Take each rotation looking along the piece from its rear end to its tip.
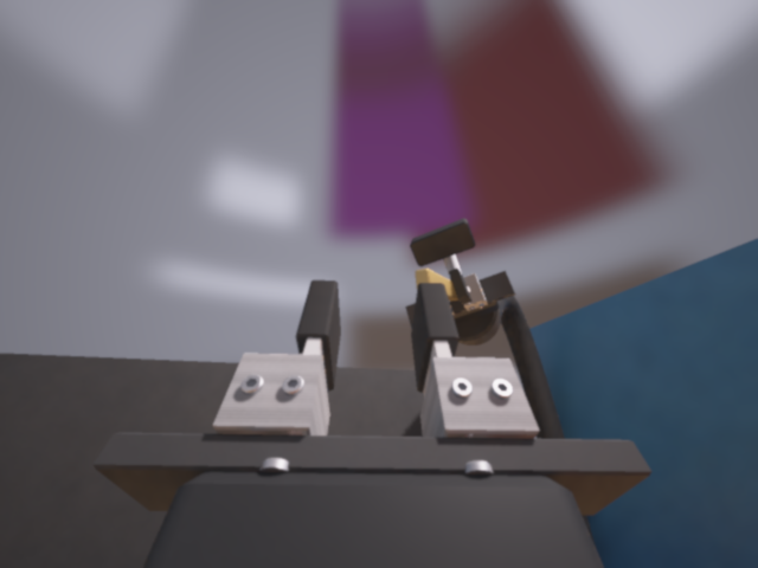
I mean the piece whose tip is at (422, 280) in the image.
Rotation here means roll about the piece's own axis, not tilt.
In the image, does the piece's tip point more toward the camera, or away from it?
toward

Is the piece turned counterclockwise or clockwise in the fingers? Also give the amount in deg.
12 degrees counterclockwise

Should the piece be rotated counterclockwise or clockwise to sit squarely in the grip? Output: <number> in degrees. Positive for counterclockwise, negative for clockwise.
-12
